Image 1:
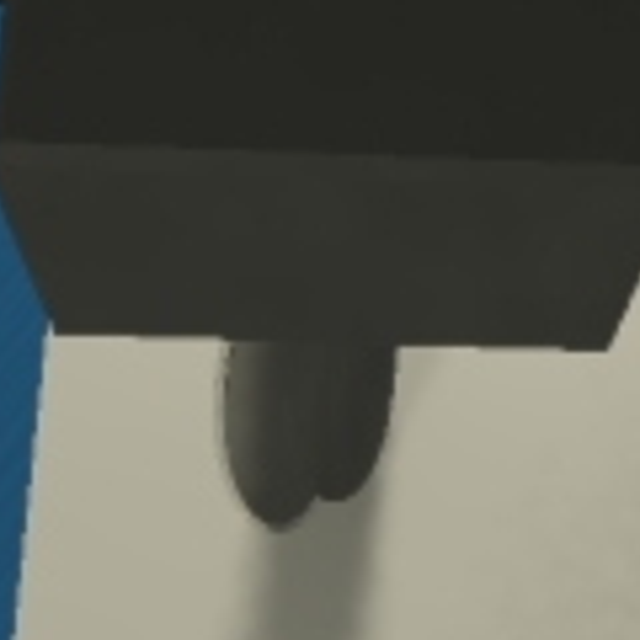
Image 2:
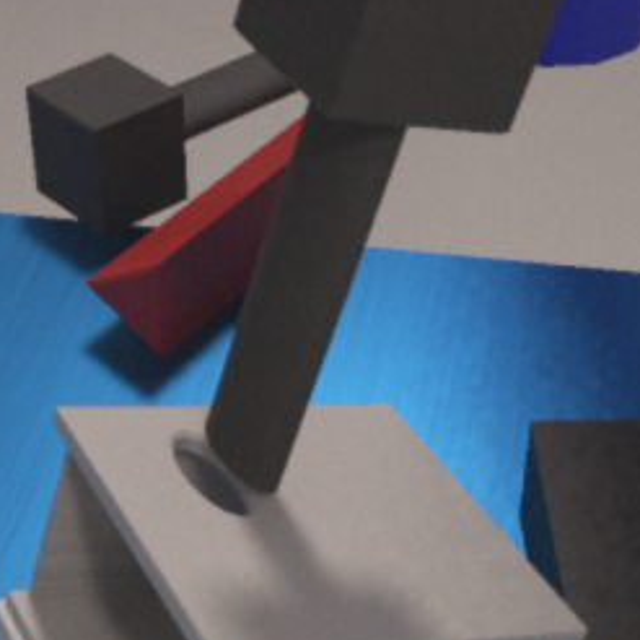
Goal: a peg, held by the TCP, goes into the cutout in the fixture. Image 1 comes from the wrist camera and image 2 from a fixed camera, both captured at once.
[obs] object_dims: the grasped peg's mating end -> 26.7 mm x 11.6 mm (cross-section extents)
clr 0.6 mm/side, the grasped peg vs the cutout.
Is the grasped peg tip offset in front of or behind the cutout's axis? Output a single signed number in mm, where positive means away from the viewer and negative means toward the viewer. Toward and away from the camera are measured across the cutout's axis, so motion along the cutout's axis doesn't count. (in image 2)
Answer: 4.4

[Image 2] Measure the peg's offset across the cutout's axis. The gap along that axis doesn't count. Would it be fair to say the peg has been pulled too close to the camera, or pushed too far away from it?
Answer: pushed

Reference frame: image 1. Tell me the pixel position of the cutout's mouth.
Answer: [283, 390]

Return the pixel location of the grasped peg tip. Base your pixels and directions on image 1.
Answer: [339, 374]

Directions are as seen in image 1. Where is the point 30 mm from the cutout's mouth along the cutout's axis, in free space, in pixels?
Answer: [277, 311]

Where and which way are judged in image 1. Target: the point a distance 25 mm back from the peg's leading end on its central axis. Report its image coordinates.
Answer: [341, 306]

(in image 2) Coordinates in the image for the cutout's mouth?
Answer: [213, 472]

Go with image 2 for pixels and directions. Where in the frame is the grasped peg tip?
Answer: [241, 455]

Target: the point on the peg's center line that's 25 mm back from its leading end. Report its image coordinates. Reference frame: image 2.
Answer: [277, 348]

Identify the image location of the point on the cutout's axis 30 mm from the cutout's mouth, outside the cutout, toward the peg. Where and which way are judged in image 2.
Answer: [256, 343]

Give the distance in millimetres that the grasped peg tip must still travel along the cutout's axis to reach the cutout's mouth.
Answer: 3.3 mm

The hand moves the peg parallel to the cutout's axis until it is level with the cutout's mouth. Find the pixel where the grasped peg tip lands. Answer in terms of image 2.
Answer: [236, 468]

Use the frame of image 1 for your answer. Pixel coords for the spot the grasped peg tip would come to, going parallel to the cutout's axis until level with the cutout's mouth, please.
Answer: [339, 382]
